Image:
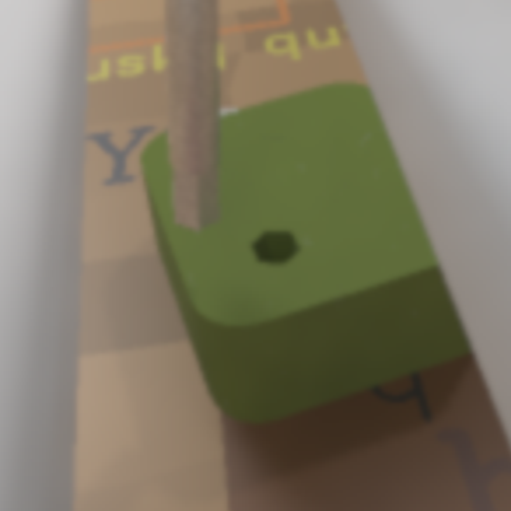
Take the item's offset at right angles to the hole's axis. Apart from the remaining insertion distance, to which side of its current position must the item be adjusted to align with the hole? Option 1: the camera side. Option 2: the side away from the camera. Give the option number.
2

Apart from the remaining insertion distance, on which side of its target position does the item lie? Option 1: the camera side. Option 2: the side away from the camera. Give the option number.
1

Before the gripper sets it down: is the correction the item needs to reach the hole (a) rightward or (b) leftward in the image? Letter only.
a

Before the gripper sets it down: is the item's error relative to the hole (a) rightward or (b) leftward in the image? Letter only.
b

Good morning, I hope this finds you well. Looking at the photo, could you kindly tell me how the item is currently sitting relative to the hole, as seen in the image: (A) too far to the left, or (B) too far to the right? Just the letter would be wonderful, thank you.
A

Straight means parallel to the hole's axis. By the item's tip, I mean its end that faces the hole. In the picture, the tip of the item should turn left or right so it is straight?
right

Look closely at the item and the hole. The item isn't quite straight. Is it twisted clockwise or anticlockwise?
clockwise

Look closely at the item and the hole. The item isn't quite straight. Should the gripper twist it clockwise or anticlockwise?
anticlockwise
